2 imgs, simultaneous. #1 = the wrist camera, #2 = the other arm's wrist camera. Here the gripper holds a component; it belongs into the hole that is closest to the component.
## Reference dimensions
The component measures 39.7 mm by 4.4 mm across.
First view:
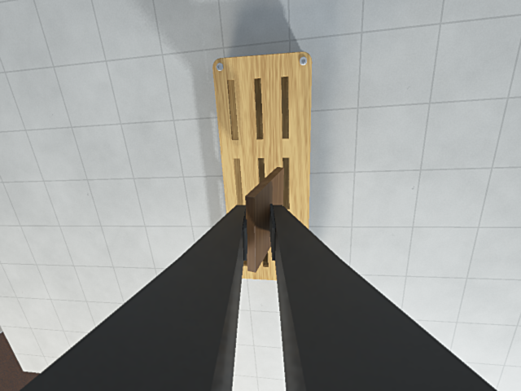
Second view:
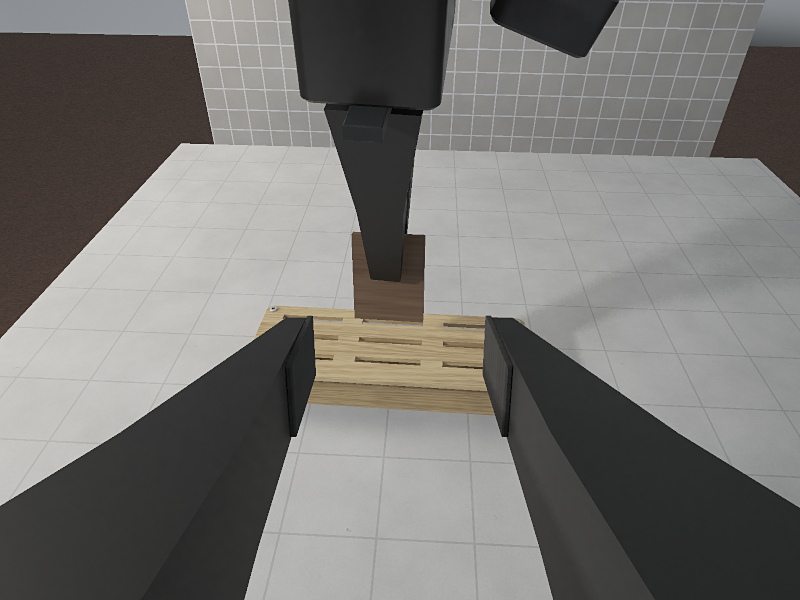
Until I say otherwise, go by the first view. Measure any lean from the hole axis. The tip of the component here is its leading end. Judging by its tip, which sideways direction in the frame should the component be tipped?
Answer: Left
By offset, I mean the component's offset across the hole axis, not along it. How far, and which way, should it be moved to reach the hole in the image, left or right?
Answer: 2 mm right
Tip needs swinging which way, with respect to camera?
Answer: Away from the camera.
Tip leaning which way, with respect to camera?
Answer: Toward the camera.
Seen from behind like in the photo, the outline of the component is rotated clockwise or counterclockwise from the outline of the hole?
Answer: clockwise
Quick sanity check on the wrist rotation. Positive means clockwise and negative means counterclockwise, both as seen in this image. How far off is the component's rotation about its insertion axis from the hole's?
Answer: 3°
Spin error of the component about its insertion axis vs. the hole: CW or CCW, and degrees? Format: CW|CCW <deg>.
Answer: CW 3
